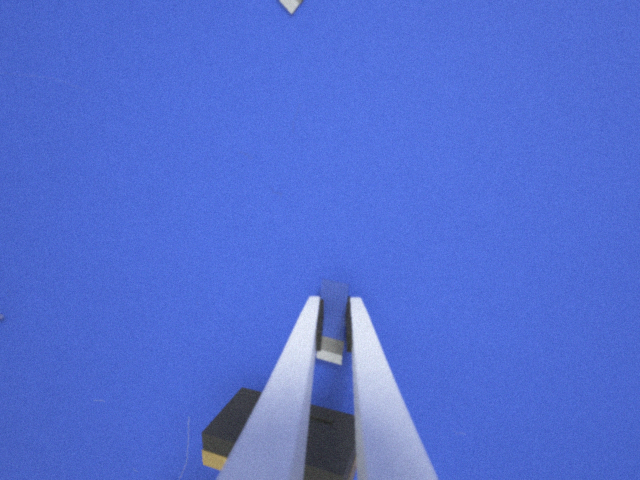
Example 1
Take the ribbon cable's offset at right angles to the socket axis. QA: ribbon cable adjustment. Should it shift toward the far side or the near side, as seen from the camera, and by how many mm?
Far side, 1 mm
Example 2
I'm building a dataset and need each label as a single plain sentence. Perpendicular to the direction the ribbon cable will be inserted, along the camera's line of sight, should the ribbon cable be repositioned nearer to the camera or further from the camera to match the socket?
It should be repositioned further from the camera.
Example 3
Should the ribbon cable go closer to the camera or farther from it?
Farther
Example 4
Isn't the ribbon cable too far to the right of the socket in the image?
Yes
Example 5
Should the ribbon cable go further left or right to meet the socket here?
left
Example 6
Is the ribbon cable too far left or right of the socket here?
right
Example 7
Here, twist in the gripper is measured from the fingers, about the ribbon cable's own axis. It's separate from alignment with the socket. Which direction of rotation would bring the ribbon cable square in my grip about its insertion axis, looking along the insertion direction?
Counterclockwise
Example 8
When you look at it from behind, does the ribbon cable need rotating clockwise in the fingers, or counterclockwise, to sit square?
counterclockwise
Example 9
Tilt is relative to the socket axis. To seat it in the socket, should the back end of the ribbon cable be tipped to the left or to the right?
left
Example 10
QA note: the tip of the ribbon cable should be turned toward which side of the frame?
Right
